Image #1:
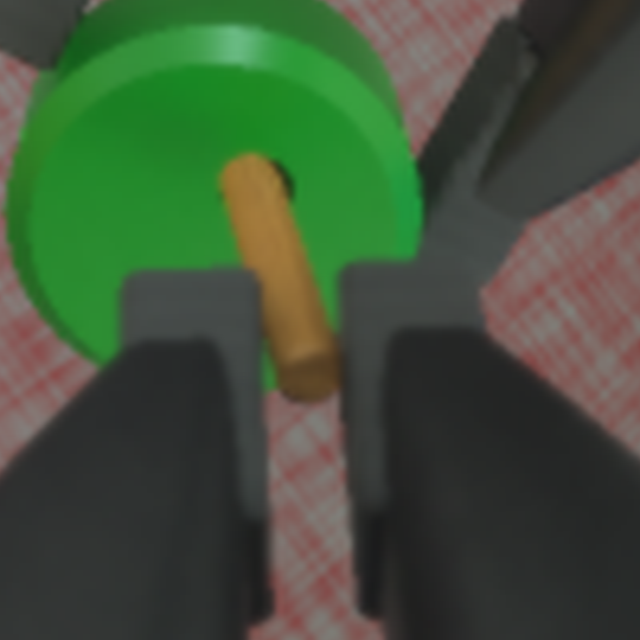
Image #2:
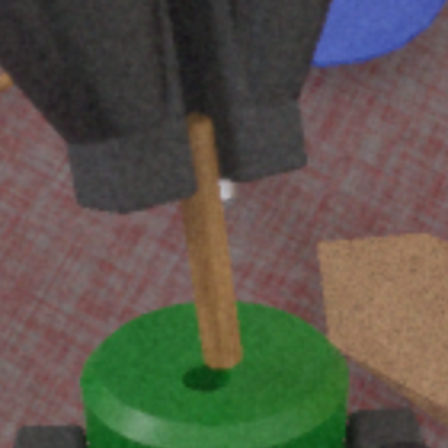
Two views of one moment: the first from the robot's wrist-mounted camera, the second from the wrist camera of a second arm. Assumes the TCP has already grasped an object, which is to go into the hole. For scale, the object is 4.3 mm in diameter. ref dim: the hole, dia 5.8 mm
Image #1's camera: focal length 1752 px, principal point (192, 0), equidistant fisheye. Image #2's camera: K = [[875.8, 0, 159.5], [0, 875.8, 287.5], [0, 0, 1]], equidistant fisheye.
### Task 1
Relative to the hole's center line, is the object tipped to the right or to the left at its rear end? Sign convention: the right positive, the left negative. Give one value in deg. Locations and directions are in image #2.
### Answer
-6
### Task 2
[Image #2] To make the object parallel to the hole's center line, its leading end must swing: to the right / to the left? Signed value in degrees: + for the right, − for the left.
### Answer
-6
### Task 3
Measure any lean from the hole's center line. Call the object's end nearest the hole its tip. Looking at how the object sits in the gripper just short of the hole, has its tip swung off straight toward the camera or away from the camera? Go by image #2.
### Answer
Its tip has swung 4° away from the camera.
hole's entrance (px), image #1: (257, 190)
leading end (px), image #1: (248, 179)
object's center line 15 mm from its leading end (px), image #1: (278, 272)
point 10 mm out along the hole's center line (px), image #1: (259, 250)
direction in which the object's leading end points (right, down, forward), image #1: [-0.10, -0.32, 0.94]
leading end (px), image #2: (223, 360)
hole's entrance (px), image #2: (206, 378)
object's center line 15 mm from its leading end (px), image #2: (206, 243)
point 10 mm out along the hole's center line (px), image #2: (204, 302)
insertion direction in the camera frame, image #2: [0.05, 0.89, 0.45]
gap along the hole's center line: 3.7 mm
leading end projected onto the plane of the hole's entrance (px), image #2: (223, 387)
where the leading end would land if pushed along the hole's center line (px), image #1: (248, 158)
